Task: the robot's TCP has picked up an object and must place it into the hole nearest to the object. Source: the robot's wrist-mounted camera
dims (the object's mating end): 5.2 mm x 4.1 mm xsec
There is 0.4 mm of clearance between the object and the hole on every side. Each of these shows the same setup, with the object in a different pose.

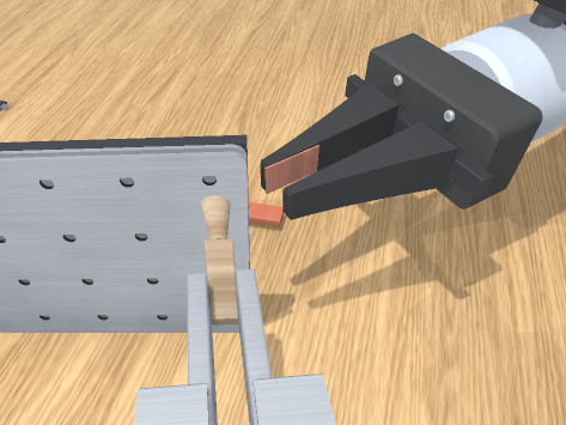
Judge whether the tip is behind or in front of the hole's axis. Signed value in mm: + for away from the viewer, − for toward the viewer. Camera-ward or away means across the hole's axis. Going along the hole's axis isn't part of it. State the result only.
-2.4
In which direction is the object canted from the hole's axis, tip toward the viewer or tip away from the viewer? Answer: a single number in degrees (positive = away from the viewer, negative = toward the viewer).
7
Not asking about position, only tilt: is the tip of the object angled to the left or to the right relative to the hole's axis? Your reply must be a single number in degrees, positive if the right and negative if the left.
-5
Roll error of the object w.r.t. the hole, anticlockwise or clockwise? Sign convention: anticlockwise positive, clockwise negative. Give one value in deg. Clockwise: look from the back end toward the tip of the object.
-5
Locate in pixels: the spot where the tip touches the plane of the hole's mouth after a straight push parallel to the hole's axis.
(216, 175)

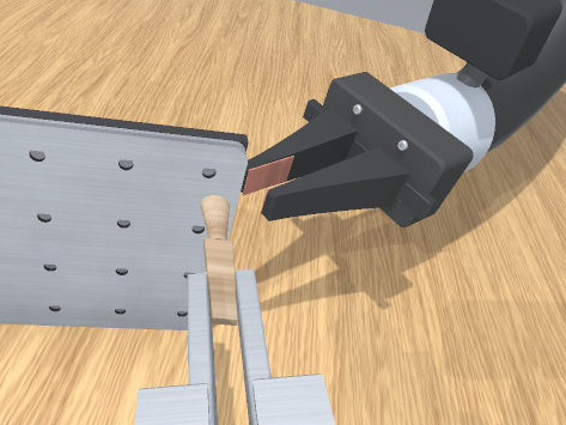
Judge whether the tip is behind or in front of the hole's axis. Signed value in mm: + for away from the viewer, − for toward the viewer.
-2.9
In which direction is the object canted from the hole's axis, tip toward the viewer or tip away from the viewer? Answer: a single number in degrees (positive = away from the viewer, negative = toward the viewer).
5
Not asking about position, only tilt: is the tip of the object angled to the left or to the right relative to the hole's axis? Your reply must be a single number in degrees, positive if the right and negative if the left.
2
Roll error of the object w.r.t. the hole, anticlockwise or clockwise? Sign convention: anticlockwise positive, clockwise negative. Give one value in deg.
-1
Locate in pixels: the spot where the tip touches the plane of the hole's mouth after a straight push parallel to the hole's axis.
(210, 166)

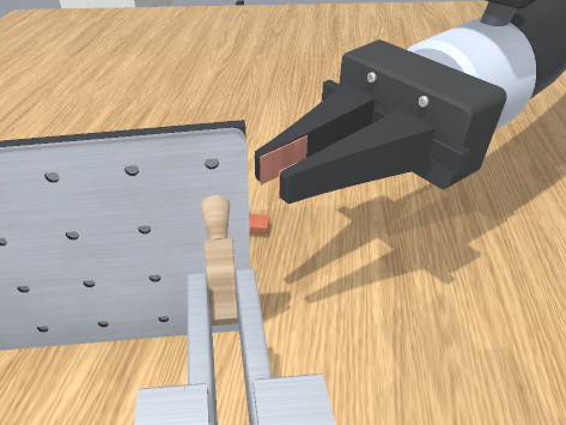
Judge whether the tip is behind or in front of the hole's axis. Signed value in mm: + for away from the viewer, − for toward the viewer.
0.0
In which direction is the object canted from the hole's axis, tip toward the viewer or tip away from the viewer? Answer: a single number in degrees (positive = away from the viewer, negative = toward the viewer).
0
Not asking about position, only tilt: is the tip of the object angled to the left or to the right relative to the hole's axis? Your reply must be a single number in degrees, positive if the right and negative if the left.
0
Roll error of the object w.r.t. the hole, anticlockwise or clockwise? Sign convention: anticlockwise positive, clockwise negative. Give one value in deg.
0
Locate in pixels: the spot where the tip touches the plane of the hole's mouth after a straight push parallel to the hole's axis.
(211, 163)

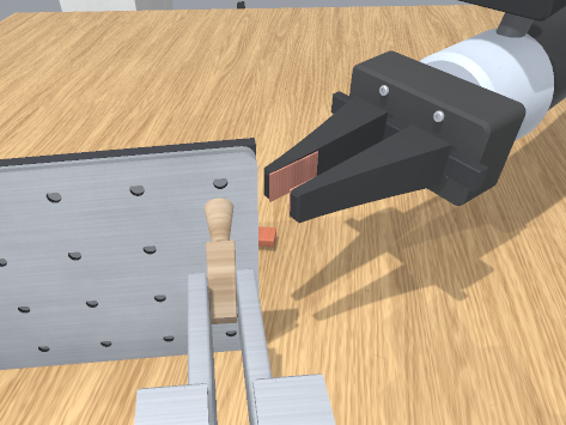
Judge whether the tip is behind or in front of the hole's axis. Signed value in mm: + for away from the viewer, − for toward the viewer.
-0.3
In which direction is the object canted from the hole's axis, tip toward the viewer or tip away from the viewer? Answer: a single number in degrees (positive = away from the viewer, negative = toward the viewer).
2
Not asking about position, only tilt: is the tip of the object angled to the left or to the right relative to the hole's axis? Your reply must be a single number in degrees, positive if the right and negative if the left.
1
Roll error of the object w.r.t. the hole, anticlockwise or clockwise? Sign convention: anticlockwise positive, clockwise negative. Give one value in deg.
0
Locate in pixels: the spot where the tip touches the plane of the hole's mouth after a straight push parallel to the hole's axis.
(216, 182)
